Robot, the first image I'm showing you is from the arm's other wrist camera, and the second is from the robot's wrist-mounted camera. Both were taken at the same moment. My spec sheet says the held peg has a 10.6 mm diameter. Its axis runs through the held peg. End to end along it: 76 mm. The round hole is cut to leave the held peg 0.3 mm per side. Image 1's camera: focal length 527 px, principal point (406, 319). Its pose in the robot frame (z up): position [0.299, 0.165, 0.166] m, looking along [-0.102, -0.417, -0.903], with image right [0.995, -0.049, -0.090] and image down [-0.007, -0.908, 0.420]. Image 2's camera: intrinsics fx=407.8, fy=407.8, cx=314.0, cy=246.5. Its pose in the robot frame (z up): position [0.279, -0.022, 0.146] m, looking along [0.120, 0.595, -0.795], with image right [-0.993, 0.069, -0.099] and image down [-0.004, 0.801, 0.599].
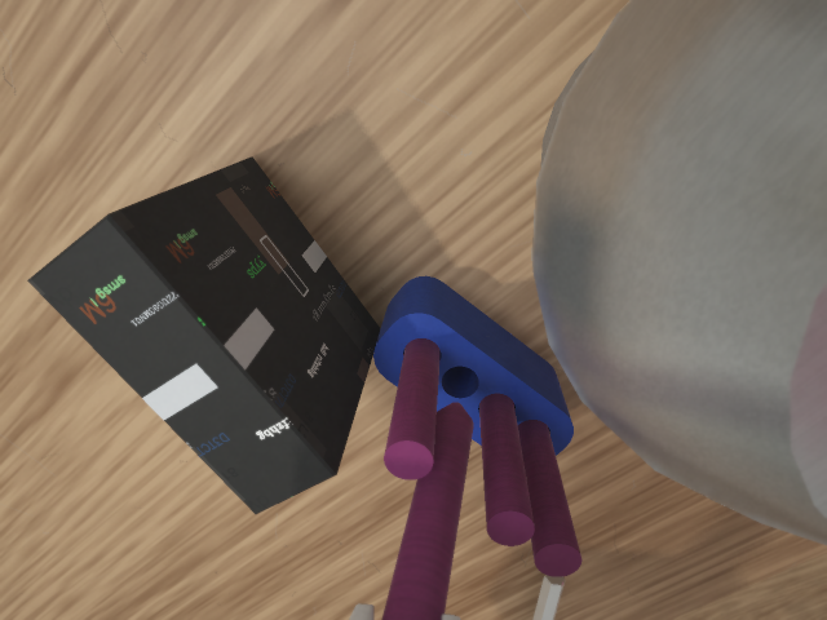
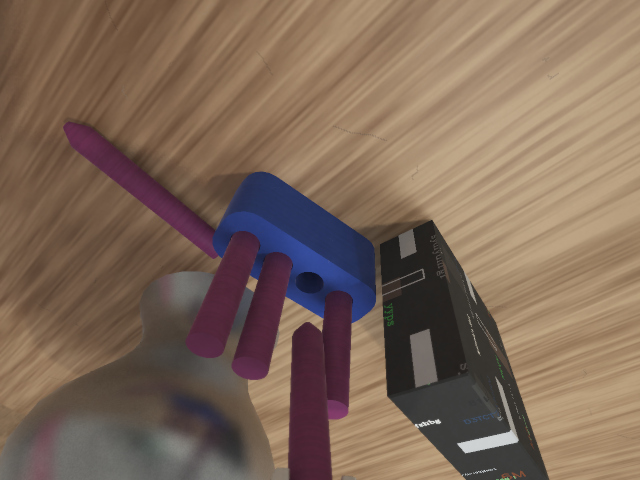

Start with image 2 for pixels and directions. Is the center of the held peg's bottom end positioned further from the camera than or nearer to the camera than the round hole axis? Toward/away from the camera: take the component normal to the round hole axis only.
Further
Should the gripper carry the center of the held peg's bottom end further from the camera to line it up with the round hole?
No
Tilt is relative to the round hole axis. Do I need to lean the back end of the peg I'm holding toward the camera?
No.
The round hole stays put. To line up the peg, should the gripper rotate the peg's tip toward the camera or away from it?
Rotate the tip 9° toward the camera.
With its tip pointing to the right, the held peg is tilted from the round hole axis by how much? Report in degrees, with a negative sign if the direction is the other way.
-6
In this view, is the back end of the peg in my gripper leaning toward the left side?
No
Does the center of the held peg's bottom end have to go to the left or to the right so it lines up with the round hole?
Left
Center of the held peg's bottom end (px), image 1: (456, 406)
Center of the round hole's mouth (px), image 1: (460, 382)
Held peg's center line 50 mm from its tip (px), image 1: (420, 584)
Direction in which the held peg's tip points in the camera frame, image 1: [0.21, -0.53, 0.82]
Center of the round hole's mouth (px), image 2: (309, 282)
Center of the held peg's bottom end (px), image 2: (307, 325)
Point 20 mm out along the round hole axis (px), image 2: (303, 321)
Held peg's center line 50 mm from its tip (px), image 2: (309, 458)
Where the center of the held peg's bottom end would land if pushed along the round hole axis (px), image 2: (312, 290)
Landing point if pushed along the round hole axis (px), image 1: (456, 371)
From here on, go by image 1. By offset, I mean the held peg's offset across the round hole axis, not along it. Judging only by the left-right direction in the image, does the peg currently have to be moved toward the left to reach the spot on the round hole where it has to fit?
No
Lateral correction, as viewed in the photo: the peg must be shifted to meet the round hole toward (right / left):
Right
